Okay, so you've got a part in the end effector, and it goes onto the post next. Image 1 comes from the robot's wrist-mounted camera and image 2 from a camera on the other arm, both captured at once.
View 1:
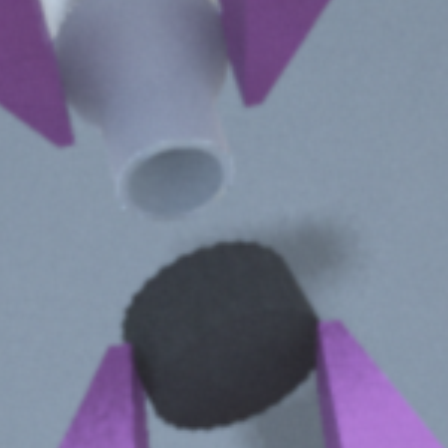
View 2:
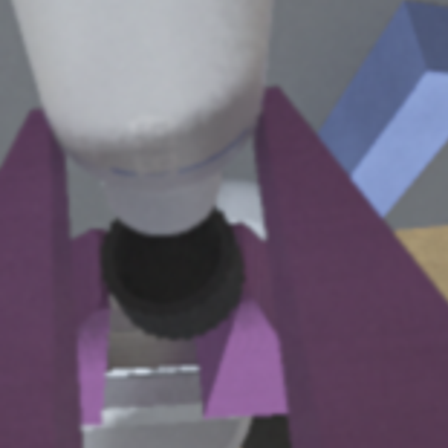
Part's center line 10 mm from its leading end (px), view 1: (232, 357)
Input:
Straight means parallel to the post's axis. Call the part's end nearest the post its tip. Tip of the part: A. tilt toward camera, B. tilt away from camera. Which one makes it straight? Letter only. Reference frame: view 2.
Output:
A
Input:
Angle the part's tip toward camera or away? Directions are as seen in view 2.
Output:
toward
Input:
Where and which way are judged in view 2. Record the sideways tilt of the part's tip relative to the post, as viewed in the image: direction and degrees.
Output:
Left, 9.8°
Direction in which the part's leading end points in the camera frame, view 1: [-0.39, -0.75, 0.54]
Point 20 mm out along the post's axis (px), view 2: (167, 230)
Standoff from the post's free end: 26.1 mm
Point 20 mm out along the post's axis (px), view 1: (201, 279)
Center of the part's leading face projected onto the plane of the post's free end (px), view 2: (160, 189)
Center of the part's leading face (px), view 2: (166, 250)
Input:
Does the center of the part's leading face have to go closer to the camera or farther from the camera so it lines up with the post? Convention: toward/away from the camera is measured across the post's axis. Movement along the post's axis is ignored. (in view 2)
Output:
Farther
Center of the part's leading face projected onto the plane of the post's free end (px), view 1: (172, 177)
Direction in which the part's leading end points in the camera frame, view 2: [-0.22, -0.53, -0.82]
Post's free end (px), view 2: (162, 181)
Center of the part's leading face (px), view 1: (206, 306)
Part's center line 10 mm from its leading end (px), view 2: (177, 271)
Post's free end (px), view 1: (175, 182)
